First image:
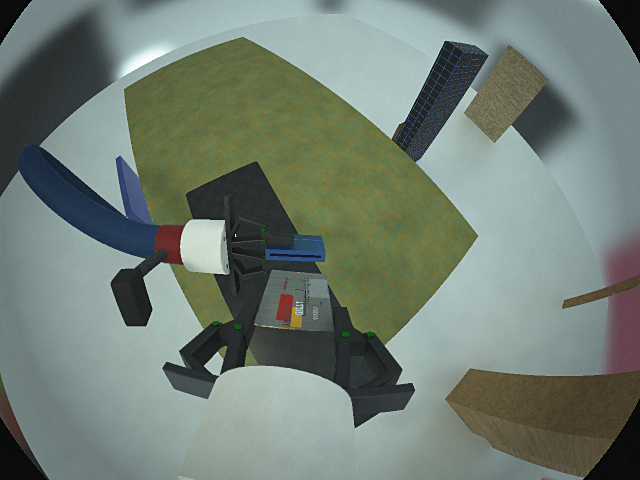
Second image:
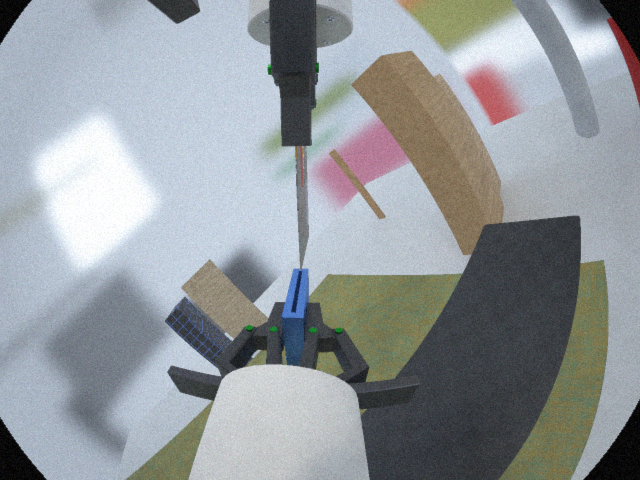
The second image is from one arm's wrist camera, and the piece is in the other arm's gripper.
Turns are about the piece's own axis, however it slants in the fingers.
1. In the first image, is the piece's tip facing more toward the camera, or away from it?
Away
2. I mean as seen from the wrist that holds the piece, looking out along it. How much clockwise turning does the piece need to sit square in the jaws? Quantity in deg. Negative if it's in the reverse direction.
-3
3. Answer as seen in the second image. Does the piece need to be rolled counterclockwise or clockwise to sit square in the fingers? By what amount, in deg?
Counterclockwise, 3°
